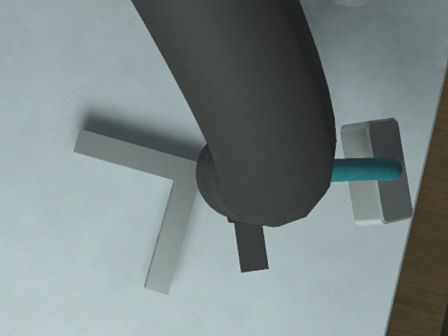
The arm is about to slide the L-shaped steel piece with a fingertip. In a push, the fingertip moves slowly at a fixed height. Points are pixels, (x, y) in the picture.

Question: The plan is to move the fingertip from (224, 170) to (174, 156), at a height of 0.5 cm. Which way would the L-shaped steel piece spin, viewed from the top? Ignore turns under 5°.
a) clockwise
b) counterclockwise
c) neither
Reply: b
